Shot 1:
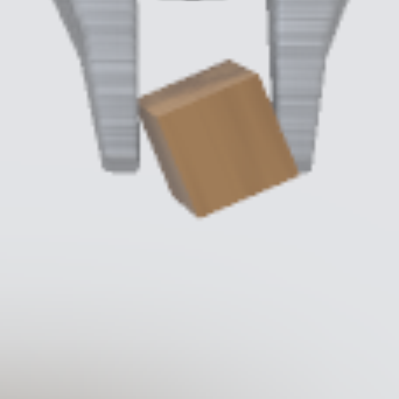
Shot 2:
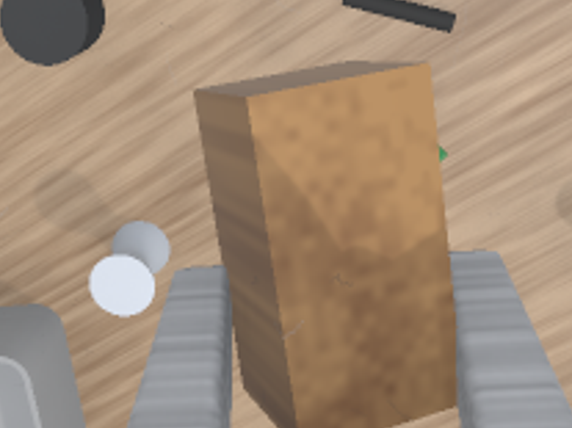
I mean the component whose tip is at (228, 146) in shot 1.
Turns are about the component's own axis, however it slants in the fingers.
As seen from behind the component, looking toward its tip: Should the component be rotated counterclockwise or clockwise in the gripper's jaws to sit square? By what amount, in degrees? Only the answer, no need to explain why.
counterclockwise, 23°

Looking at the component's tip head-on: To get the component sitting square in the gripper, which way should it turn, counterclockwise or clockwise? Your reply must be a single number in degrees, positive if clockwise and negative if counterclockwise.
23
